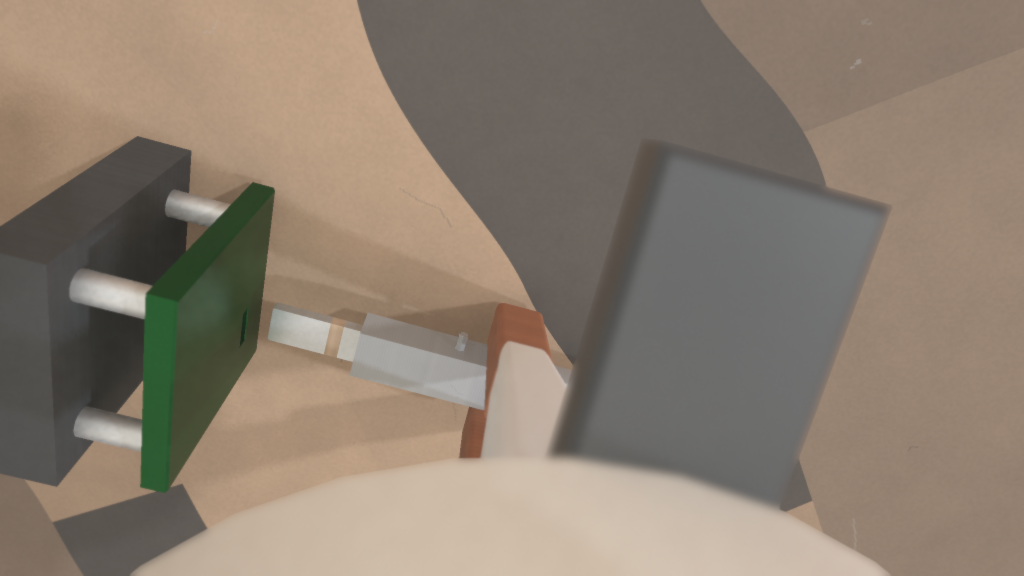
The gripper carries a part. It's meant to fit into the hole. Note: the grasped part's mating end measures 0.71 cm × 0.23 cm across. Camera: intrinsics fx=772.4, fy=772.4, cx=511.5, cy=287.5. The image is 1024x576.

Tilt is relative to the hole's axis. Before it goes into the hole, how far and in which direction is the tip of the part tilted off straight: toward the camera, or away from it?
3° toward the camera

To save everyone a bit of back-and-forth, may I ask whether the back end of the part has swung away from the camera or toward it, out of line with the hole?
Away

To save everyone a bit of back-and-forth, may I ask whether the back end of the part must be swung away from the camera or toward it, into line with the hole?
Toward

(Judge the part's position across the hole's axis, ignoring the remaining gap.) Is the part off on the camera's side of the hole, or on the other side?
the camera's side

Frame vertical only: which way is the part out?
Toward the top
